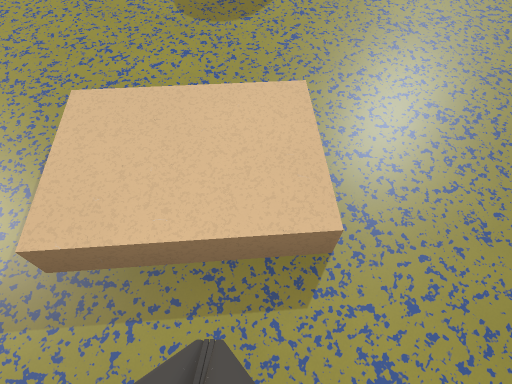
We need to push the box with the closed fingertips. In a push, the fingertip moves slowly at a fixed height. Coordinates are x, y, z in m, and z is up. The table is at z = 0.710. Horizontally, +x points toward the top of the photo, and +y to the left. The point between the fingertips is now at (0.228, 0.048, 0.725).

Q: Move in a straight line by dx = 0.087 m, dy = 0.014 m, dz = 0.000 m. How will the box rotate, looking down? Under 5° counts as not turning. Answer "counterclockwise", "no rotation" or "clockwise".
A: no rotation
